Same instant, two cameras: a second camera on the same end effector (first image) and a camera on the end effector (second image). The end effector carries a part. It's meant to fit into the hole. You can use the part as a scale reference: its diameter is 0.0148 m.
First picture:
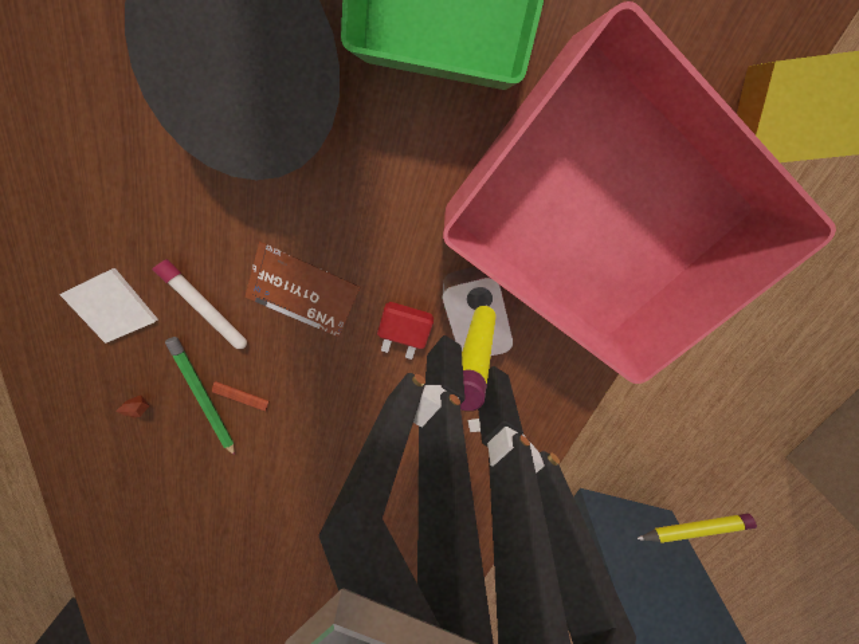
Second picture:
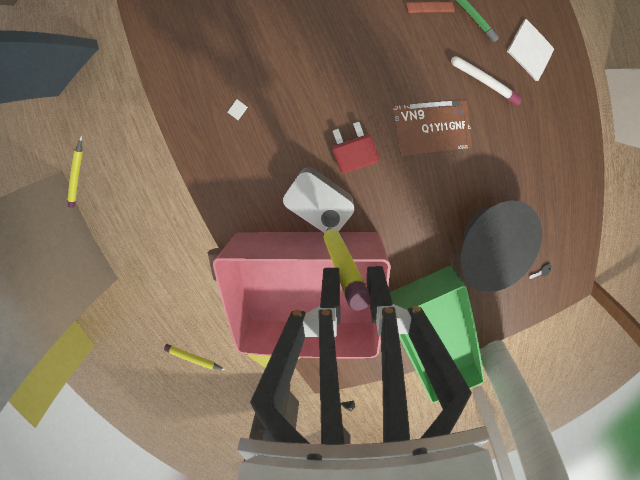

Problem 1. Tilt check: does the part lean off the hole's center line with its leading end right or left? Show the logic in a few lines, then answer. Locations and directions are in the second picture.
Leading end at [327, 227]
50 mm back along its center line: [337, 250]
If it were straight, that would be at [326, 250]
The difference has a component of 11.7 px right
At about 1.24 px/mm, that's 11.7 / 1.24 = 9.4 mm
Its back end leans asin(9.4 / 50) = 11° that way, so its leading end points left
So: left

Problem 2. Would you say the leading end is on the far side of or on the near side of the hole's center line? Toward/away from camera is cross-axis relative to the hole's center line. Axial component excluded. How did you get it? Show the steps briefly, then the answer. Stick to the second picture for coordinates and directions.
The second picture: leading end at [327, 227], hole at [330, 218]
The first picture: leading end at [486, 305], hole at [479, 299]
Let g be the gap along the axis, d the offset away from the second picture's camera, and s the offset to the right in the second picture
s ≈ -2.0 mm
In the second picture it looks 8.7 mm out along the axis: 0.35 g + 0.94 d + 0.01 s = 8.7
In the first picture it looks 5.5 mm out along the axis: 0.42 g - 0.56 d - 0.72 s = 5.5
Solving: g = 14.7 mm, d = 3.8 mm
So: far side

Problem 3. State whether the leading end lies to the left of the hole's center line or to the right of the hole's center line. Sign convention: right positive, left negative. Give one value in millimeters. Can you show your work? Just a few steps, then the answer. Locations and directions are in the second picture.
Leading end at [327, 227], hole at [330, 218]
Gap along the axis ≈ 14.7 mm
Pushed straight in, it lands at [328, 222]
Its miss has a component of 2.0 px left
Scale that way ≈ 0.98 px/mm
Offset = 2.0 / 0.98 = 2.0 mm
So: -2.0

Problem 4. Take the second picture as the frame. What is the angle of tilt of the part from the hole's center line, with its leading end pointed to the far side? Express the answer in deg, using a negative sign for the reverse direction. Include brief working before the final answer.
Leading end at [327, 227]
50 mm back along its center line: [337, 250]
If it were straight, that would be at [326, 250]
The difference has a component of 1.0 px to the near side
At about 1.11 px/mm, that's 1.0 / 1.11 = 0.9 mm
Its back end leans asin(0.9 / 50) = 1° that way, so its leading end points to the far side
So: 1
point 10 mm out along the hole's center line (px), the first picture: [480, 304]
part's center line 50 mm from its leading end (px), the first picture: [480, 333]
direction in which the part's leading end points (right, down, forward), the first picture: [0.21, -0.36, 0.91]
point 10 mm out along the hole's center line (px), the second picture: [330, 222]
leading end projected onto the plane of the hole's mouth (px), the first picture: [485, 297]

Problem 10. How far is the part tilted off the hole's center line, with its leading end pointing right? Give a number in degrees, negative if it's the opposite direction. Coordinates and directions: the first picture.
7
